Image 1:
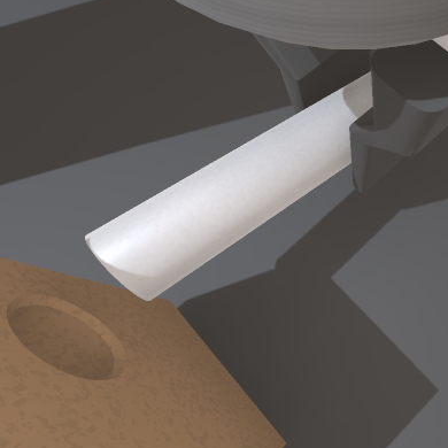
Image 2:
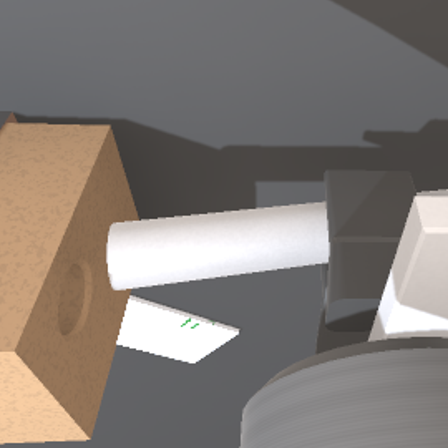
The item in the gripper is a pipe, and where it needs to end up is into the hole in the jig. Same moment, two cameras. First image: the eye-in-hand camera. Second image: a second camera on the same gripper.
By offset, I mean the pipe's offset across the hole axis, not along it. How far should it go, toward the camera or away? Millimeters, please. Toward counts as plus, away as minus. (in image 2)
-4.3 mm

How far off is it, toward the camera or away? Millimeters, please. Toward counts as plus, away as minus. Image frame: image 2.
+4.3 mm

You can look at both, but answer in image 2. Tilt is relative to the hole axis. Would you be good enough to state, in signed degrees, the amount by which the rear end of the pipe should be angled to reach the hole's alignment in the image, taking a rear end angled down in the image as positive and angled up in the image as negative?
+7°

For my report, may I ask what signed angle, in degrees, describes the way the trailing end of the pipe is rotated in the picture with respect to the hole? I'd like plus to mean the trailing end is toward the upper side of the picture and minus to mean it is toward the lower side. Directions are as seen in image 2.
+7°

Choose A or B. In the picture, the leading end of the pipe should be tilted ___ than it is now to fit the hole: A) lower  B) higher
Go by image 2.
B

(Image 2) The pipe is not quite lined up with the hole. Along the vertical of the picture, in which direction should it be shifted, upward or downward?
Downward

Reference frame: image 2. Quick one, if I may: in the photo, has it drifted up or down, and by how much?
Up, 9.7 mm

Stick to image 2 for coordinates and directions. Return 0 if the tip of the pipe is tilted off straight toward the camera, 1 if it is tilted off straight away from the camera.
0
